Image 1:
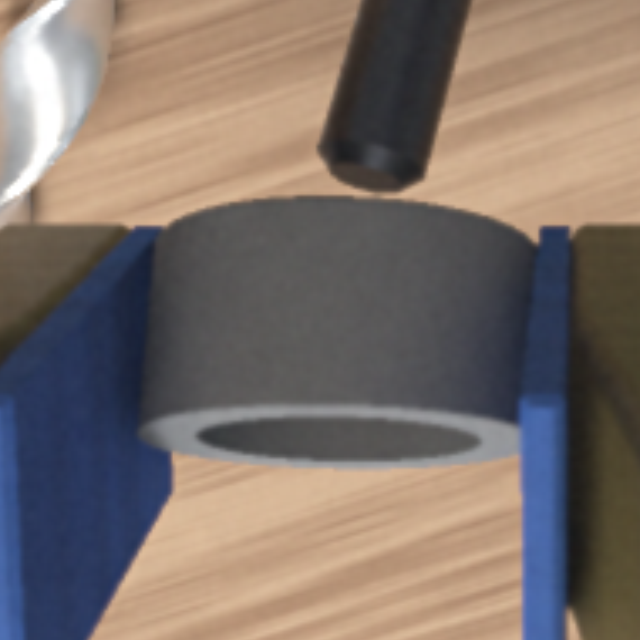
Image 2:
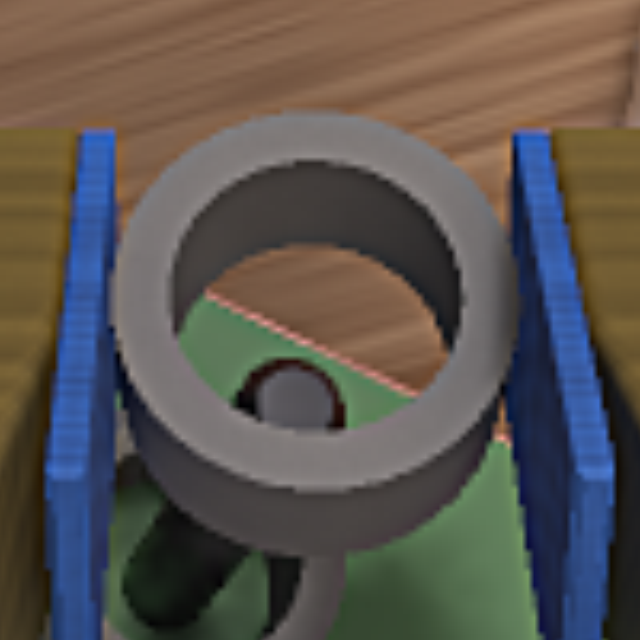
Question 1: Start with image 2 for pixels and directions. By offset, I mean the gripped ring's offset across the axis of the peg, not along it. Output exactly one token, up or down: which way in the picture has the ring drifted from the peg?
up

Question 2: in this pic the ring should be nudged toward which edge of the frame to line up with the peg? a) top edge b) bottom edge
b

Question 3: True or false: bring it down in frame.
True

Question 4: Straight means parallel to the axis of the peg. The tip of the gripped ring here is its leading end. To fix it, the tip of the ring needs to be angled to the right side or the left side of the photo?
It needs to be angled to the left side.

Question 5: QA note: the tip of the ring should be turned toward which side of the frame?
Left

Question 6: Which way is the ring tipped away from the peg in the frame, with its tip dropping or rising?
dropping
